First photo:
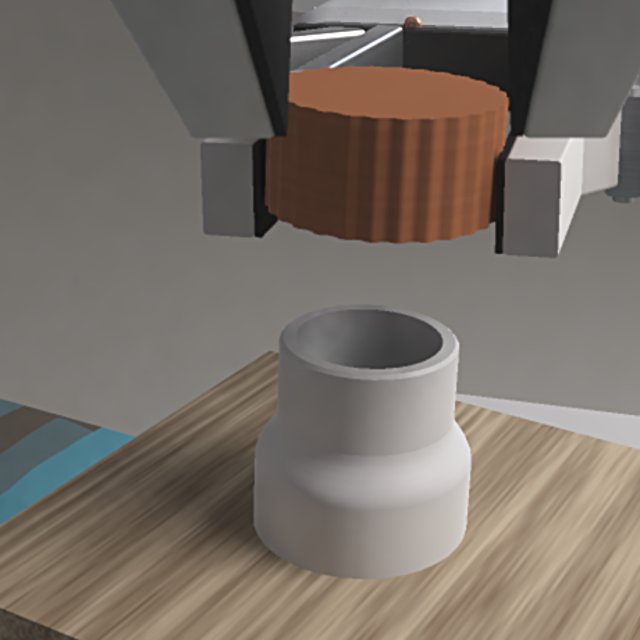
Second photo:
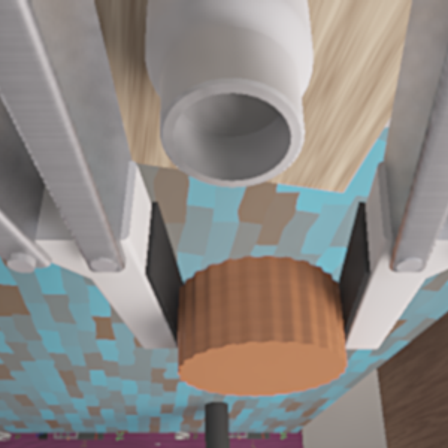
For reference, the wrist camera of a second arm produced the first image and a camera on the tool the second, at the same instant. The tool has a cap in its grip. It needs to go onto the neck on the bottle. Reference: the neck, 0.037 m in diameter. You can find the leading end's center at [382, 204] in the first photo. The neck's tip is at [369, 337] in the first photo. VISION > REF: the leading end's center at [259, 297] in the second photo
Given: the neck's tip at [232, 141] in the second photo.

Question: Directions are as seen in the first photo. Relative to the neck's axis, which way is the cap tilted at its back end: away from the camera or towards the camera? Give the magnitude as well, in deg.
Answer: 0 degrees
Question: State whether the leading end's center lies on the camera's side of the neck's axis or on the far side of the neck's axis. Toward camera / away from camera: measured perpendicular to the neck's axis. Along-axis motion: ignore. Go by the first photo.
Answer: camera's side
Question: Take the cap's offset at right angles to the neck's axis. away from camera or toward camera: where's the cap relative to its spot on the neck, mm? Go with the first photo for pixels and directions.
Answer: toward camera, 20 mm
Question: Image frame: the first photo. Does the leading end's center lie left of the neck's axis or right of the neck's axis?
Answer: right
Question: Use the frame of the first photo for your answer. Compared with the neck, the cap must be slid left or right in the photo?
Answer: Left
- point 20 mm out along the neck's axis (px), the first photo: [374, 246]
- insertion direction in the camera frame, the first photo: [-0.06, 0.96, 0.27]
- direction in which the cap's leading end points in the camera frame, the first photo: [-0.06, 0.96, 0.27]
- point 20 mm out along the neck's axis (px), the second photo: [234, 206]
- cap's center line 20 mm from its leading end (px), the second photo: [262, 367]
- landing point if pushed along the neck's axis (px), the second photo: [254, 190]
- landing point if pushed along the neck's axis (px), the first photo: [373, 379]
